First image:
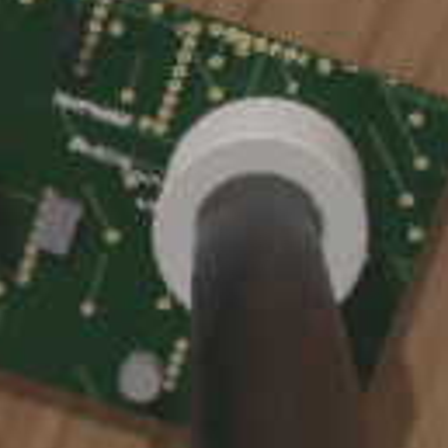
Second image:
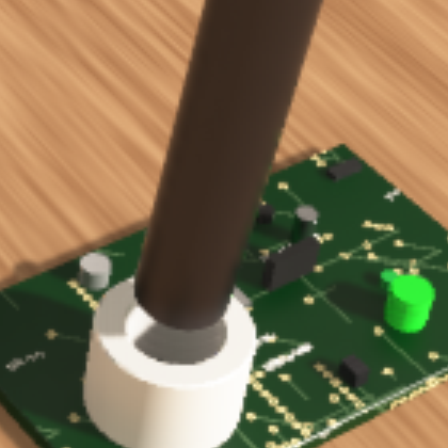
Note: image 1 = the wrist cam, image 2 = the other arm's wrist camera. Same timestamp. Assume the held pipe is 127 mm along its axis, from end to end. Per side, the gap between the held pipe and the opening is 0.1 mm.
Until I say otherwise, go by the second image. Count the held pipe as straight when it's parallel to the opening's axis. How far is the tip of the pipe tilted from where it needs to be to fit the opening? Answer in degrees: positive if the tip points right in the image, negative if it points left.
-3°

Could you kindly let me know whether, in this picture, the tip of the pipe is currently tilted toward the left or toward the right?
The tip is tilted toward the left.

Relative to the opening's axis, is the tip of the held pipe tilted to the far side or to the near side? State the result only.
Far side

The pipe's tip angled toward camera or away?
away
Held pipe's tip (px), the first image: (257, 260)
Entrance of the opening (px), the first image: (259, 237)
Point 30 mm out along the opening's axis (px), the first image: (248, 335)
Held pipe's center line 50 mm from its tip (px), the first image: (275, 406)
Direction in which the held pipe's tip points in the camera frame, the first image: [-0.07, -0.12, 0.99]
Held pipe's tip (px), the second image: (181, 292)
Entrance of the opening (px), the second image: (175, 327)
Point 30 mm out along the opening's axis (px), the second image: (201, 185)
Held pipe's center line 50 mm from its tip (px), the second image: (245, 64)
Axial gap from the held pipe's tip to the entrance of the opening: 8 mm
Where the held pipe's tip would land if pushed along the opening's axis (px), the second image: (175, 327)
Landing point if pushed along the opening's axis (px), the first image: (260, 237)

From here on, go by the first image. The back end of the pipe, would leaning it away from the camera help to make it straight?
Yes

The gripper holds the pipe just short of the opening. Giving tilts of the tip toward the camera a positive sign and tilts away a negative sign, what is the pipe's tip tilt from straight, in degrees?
-6°
